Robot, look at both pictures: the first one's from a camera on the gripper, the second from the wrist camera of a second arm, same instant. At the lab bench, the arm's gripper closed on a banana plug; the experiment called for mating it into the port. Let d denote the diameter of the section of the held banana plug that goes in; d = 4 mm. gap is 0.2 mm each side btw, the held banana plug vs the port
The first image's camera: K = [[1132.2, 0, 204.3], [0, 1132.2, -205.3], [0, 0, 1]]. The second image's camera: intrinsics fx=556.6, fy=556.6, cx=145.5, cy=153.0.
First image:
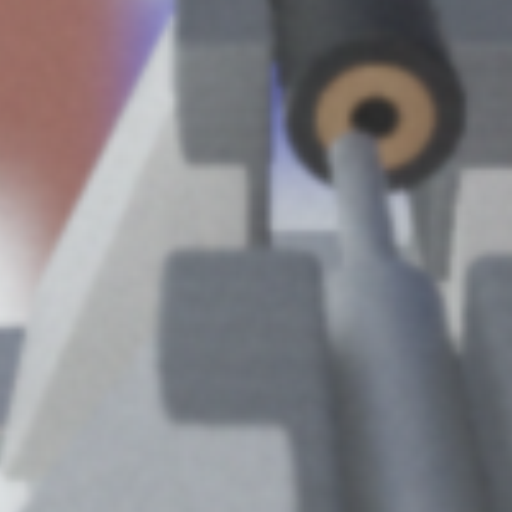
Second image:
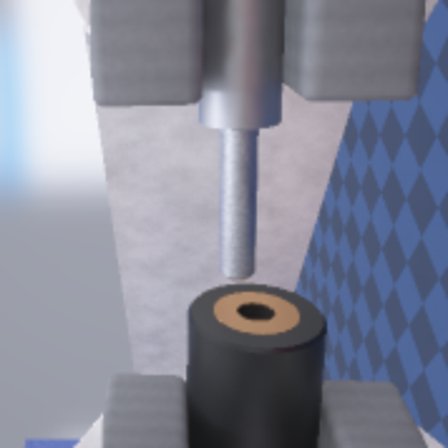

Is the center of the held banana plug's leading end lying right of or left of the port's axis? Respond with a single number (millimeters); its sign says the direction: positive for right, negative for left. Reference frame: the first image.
-2
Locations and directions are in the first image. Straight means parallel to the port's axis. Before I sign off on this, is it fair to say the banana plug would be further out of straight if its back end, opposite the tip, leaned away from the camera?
Yes
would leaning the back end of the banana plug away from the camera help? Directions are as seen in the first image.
no
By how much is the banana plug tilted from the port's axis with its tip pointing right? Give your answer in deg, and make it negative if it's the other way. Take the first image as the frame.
2
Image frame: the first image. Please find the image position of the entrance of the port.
(374,118)
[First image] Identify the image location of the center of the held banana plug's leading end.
(354,148)
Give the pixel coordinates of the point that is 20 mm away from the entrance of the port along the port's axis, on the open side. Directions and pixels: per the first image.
(415,274)
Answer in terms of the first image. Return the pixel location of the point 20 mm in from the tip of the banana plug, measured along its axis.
(383,334)
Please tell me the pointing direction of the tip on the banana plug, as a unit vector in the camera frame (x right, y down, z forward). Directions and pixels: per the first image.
[0.03, -0.30, 0.95]
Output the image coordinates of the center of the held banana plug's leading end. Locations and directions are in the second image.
(237,275)
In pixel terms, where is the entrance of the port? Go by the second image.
(256,312)
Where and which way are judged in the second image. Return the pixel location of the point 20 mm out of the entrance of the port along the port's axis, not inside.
(263,143)
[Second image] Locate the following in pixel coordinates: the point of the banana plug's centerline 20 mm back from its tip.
(239,102)
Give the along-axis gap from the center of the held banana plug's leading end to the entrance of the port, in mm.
5
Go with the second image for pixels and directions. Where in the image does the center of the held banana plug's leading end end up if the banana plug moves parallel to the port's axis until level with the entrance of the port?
(236,311)
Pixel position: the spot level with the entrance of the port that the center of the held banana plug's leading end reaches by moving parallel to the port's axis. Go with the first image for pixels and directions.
(348,118)
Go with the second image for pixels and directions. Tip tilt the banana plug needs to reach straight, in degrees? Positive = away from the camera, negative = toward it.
-3°
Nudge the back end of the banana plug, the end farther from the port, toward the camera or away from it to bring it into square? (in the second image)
Away from it
